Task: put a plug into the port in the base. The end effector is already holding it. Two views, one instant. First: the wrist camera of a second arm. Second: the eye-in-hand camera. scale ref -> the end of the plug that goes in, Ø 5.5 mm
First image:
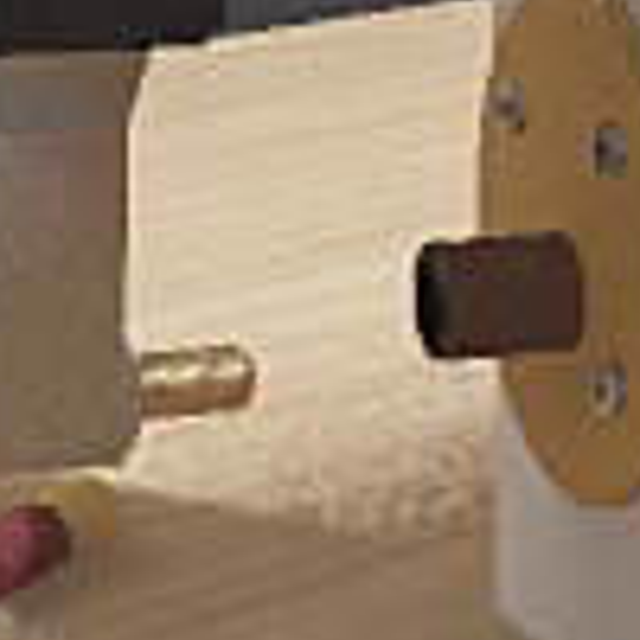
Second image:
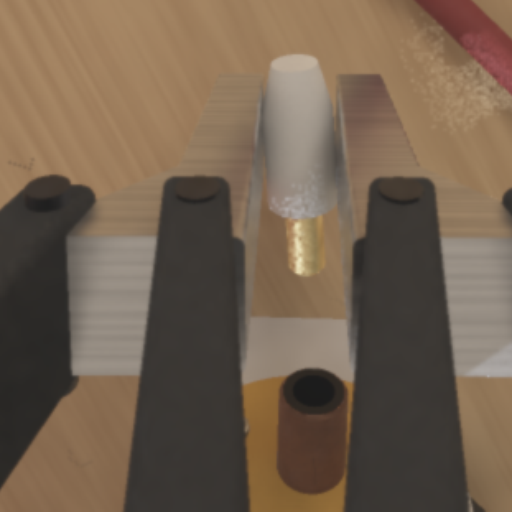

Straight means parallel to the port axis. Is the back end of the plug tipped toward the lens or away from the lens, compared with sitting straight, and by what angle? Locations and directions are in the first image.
Toward the lens, 5°

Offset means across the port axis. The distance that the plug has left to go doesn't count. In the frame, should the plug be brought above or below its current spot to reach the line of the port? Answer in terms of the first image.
Above

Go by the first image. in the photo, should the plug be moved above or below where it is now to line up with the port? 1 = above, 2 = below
1

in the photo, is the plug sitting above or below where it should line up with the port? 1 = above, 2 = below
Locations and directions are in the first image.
2
